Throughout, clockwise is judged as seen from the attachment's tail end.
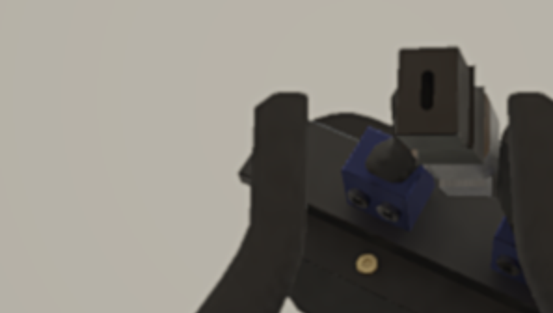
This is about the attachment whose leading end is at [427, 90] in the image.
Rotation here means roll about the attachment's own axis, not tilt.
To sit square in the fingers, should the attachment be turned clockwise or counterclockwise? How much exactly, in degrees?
Counterclockwise, 23°
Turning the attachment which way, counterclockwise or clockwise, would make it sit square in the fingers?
Counterclockwise
